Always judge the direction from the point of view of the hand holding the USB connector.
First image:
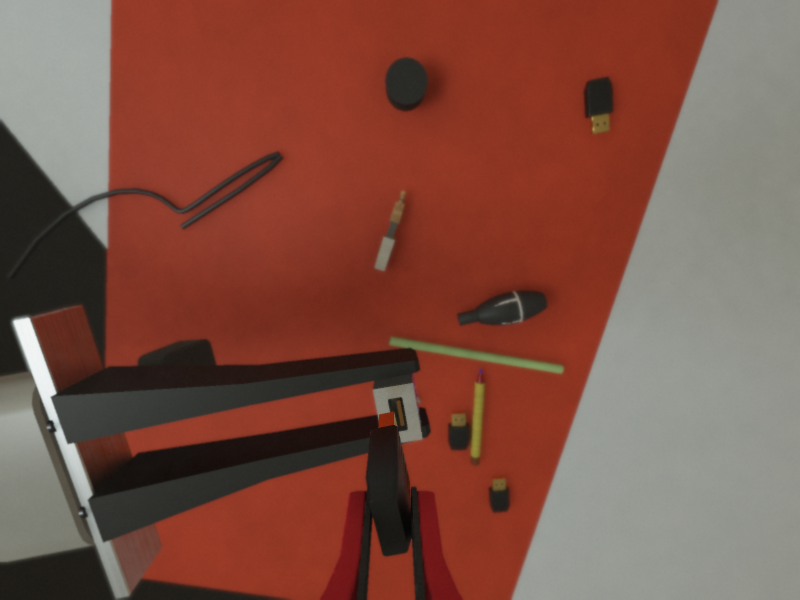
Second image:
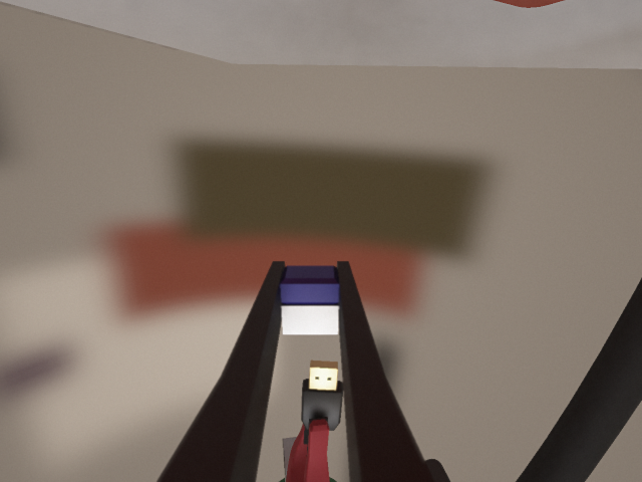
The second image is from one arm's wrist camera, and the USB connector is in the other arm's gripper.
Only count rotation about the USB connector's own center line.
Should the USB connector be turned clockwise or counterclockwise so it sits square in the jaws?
Clockwise
